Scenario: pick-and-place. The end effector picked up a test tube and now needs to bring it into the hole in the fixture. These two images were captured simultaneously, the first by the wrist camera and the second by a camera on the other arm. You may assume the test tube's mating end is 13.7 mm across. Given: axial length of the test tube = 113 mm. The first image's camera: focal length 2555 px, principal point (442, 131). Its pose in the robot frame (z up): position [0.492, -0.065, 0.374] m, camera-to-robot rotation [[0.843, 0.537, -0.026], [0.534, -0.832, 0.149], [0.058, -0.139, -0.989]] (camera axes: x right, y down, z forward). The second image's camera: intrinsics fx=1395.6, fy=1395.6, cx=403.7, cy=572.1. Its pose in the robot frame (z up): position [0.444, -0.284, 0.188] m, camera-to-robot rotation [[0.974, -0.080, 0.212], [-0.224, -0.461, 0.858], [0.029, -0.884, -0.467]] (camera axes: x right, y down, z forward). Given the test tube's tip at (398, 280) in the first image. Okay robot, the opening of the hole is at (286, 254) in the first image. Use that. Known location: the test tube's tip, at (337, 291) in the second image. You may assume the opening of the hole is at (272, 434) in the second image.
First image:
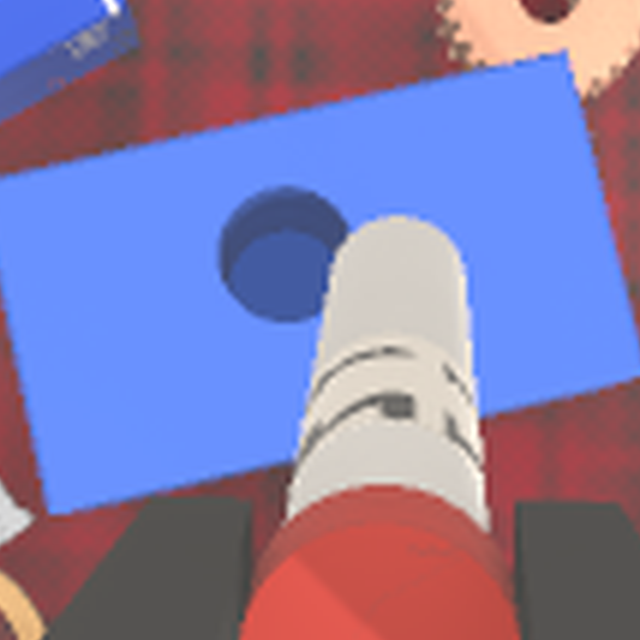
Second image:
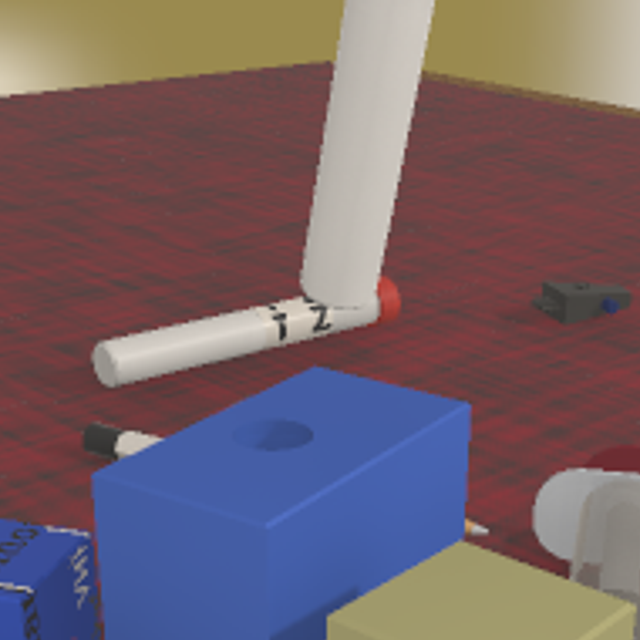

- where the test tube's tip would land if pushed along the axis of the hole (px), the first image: (388, 299)
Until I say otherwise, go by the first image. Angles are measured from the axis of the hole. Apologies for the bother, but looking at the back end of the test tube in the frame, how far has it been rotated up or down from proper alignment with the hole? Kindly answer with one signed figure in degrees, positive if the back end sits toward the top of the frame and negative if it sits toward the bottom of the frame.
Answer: -16°
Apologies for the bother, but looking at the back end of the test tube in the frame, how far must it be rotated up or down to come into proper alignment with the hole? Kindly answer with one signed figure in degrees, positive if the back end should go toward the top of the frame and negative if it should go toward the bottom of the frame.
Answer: +16°
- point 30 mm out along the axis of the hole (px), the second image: (270, 276)
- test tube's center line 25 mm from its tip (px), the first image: (395, 333)
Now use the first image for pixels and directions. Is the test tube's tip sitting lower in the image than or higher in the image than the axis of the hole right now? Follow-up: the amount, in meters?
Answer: 0.0051 m lower
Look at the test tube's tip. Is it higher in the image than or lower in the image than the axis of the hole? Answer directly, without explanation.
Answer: lower
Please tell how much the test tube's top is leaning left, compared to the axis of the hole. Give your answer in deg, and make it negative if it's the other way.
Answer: 3
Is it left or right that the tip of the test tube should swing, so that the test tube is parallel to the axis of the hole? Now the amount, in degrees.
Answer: 3 degrees left
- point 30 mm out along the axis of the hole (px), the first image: (285, 227)
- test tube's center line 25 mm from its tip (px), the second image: (360, 163)
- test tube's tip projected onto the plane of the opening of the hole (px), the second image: (336, 427)
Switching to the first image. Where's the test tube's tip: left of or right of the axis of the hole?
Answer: right
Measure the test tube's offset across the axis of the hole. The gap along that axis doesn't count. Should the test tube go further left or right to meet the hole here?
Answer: left
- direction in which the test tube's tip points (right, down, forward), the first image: [-0.01, -0.14, 0.99]
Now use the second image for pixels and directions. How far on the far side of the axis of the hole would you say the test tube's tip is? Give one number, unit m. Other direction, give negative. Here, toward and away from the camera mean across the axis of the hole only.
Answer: 0.0039
